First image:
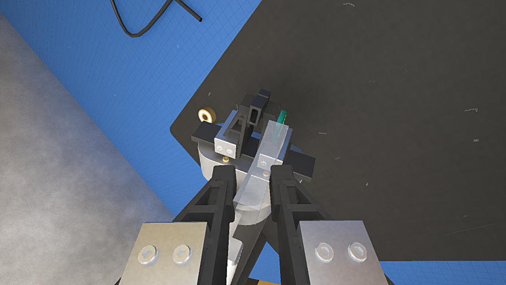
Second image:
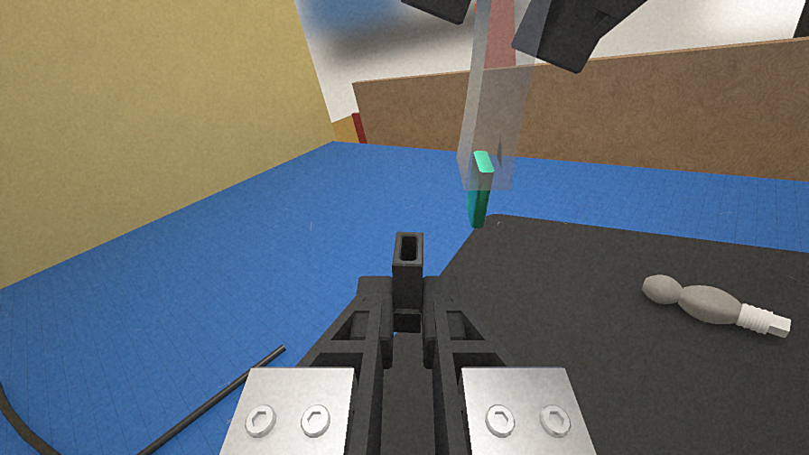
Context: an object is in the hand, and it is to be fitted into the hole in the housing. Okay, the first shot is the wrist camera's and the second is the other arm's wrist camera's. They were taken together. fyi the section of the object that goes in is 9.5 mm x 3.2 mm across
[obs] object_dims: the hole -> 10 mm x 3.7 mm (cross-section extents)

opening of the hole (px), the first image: [253, 116]
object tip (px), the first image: [282, 116]
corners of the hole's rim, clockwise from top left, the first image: [252, 108], [258, 110], [254, 124], [249, 121]
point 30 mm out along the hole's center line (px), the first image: [234, 148]
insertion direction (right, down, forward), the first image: [0.30, -0.61, 0.74]
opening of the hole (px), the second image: [408, 246]
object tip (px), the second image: [474, 216]
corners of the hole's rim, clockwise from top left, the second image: [402, 234], [417, 235], [416, 260], [399, 259]
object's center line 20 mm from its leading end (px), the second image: [486, 145]
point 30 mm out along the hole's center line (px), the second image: [410, 121]
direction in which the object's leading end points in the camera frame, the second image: [0.00, 0.76, 0.65]
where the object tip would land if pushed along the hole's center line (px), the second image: [472, 227]
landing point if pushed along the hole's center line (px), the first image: [283, 113]
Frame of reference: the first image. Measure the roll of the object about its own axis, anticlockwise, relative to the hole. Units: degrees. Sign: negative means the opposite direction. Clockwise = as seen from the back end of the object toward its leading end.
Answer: 3
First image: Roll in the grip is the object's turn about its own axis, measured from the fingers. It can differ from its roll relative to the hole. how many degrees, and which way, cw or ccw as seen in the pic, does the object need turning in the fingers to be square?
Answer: 6° ccw
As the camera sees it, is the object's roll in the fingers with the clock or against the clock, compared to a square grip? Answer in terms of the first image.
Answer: with the clock
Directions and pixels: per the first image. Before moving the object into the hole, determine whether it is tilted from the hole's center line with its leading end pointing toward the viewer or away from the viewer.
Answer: toward
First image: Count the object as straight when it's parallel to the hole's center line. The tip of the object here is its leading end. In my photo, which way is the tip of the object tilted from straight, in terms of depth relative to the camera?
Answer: Toward the camera
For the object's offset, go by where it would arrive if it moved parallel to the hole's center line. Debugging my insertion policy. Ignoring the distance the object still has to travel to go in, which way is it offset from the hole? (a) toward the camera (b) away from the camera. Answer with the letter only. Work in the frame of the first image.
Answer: a
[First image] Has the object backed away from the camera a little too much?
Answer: No
